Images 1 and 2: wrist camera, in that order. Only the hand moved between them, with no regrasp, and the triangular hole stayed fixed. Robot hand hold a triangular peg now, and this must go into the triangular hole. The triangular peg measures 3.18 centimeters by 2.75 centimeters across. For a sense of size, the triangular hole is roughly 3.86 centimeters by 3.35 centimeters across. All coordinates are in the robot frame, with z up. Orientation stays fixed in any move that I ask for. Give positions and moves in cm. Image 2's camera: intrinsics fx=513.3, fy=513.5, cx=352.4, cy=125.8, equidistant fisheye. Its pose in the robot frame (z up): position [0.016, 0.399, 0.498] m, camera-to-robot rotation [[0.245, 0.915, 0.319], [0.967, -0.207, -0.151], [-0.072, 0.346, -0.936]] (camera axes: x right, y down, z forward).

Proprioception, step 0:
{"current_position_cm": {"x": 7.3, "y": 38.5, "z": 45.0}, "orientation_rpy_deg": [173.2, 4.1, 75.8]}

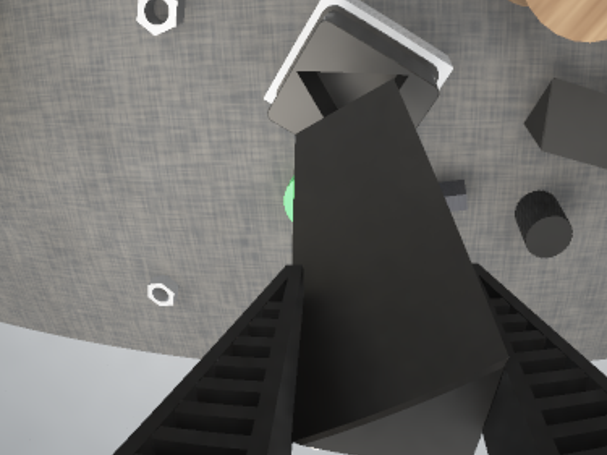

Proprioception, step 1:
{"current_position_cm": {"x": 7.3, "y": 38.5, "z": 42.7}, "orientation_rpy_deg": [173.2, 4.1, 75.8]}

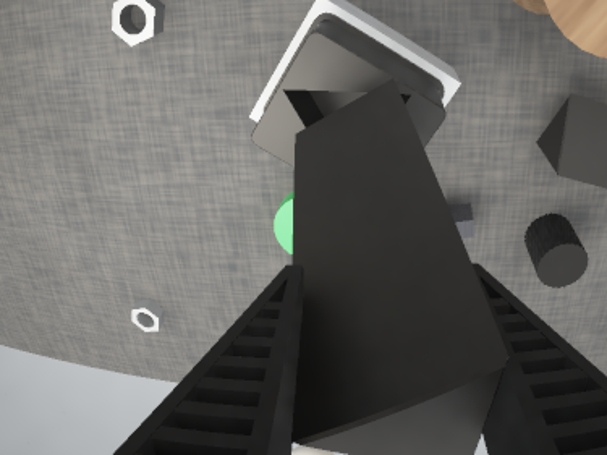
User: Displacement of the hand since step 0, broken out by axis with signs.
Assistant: {"x": 0.0, "y": 0.0, "z": -2.3}
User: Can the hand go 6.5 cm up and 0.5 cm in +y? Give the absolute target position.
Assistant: {"x": 7.3, "y": 39.0, "z": 49.2}
